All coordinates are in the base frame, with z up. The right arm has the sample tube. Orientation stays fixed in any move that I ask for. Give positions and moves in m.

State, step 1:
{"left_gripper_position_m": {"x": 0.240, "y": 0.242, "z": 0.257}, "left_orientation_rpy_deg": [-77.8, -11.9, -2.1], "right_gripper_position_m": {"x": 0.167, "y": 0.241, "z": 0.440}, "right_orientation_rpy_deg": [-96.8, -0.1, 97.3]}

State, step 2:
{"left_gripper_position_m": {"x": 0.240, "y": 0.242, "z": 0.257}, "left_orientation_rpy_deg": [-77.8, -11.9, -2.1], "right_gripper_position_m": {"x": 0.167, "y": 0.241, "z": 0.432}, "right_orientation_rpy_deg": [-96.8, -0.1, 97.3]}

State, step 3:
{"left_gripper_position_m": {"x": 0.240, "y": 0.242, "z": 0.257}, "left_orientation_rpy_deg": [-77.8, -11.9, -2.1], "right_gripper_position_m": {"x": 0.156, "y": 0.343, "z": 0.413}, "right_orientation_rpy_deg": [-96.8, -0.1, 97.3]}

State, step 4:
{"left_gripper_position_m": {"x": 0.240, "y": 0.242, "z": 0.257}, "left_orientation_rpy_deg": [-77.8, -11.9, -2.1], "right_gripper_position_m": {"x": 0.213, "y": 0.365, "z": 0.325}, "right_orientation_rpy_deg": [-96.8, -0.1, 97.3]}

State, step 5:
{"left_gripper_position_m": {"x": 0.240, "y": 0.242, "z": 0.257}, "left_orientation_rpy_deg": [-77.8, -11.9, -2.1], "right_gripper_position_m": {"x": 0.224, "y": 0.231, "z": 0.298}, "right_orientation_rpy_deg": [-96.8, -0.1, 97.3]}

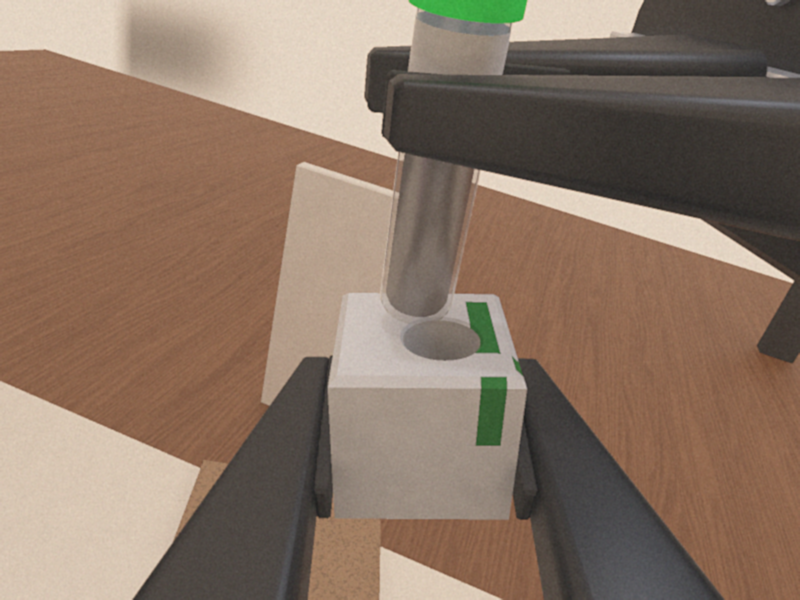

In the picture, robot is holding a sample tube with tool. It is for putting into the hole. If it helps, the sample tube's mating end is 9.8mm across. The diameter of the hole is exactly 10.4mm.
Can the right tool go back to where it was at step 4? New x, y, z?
{"x": 0.213, "y": 0.365, "z": 0.325}
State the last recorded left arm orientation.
[-77.8, -11.9, -2.1]
